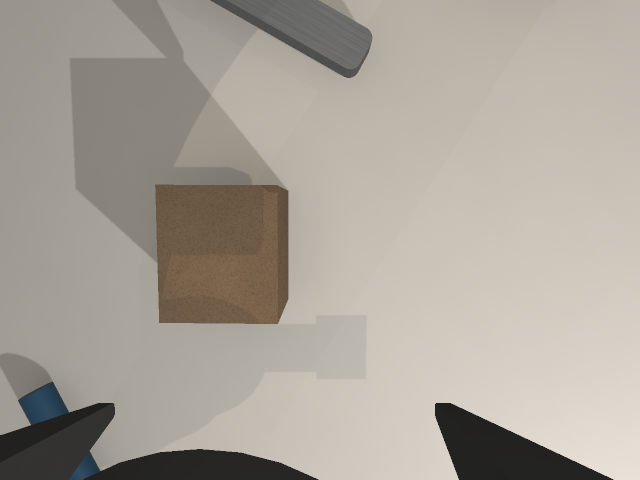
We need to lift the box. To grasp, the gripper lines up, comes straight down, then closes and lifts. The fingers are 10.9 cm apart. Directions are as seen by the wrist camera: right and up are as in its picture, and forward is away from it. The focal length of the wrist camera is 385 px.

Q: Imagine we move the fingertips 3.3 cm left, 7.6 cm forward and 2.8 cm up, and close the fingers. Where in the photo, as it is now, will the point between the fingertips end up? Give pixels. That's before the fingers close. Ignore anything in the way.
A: (229, 294)

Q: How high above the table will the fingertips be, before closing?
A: 2.6 cm

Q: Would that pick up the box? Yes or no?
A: Yes
